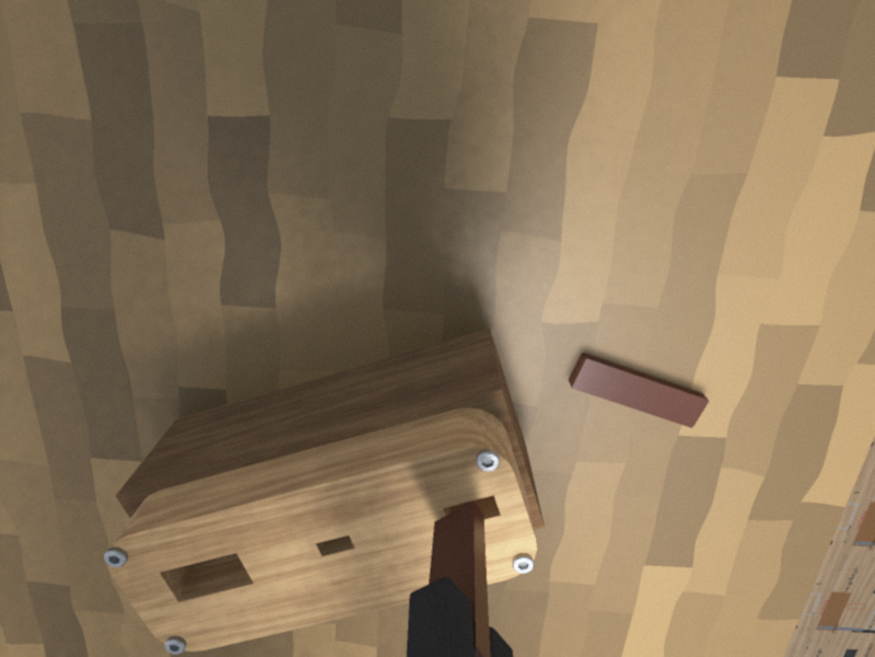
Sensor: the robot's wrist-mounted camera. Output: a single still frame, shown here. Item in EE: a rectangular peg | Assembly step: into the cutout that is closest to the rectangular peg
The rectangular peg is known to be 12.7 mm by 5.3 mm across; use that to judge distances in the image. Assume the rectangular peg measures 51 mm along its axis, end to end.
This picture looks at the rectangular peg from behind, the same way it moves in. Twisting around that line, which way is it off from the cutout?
Counterclockwise.

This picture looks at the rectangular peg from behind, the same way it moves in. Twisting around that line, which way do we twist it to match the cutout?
Clockwise.

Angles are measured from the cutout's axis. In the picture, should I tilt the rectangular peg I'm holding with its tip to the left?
Yes

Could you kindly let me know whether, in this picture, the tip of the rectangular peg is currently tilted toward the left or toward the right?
The tip is tilted toward the right.

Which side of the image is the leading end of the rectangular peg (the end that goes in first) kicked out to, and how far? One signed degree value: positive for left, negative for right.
-2°

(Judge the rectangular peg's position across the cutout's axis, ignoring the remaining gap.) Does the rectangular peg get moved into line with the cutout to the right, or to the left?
right

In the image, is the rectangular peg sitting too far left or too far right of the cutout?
Left

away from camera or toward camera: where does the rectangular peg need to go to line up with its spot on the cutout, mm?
toward camera, 1.0 mm

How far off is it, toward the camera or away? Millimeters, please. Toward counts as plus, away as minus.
-1.0 mm

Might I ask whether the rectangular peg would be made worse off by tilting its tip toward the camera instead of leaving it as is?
No

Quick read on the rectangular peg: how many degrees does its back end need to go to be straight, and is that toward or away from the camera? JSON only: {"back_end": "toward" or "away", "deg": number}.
{"back_end": "away", "deg": 6}

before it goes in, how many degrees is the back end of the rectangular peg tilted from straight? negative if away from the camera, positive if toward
+6°
